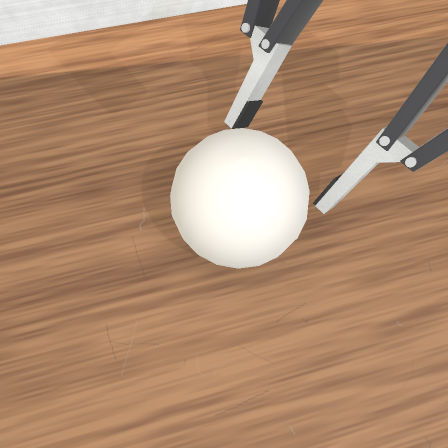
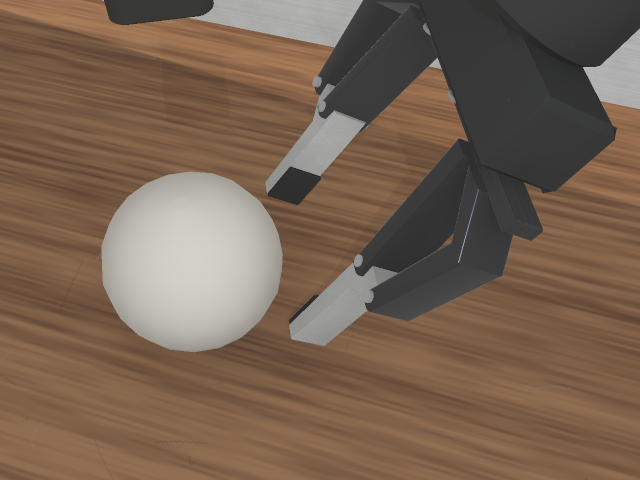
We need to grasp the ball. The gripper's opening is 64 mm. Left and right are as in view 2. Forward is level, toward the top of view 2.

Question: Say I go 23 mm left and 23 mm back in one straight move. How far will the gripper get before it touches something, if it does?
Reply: About 21 mm
